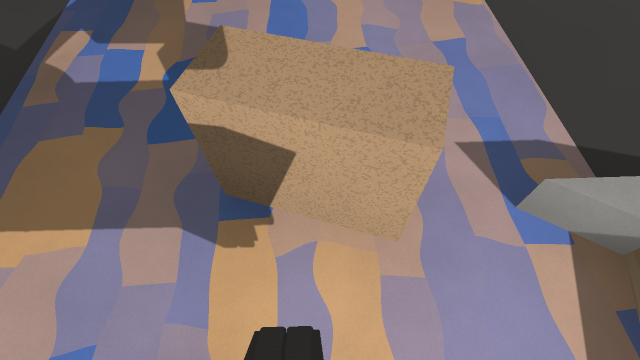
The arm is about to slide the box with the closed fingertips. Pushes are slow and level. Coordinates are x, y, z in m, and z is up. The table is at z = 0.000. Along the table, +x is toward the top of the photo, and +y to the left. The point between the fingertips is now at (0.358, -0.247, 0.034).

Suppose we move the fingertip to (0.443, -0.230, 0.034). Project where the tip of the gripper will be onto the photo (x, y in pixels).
(256, 109)

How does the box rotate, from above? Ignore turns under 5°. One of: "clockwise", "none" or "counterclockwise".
clockwise

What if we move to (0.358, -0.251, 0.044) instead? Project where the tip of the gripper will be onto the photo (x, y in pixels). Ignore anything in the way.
(301, 342)

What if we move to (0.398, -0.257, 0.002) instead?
(324, 246)

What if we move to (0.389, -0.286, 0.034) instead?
(418, 233)
